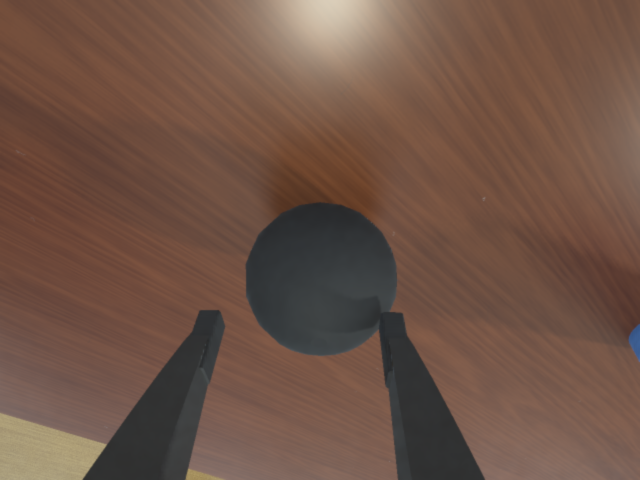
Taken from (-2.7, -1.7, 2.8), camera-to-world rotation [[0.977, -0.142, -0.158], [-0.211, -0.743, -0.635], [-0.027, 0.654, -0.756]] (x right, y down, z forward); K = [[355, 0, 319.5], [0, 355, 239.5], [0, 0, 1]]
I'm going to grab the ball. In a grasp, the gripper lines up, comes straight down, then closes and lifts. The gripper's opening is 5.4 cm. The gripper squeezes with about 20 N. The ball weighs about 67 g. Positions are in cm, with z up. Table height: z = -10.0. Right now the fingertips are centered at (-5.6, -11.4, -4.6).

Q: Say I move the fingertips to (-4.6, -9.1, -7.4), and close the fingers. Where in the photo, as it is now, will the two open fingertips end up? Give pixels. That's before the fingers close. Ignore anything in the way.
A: (243, 216) and (393, 216)

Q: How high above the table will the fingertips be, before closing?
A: 2.6 cm

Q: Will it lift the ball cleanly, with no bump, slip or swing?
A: No

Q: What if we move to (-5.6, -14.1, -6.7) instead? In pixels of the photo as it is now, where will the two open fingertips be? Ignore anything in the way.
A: (258, 317) and (382, 319)

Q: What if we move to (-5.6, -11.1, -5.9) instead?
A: (228, 287) and (375, 288)

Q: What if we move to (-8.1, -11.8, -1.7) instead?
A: (127, 416) and (306, 420)

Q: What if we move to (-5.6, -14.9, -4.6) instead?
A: (256, 369) and (388, 372)

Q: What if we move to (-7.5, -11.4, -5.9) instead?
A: (184, 295) and (325, 297)

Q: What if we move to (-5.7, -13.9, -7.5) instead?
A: (257, 300) and (377, 301)
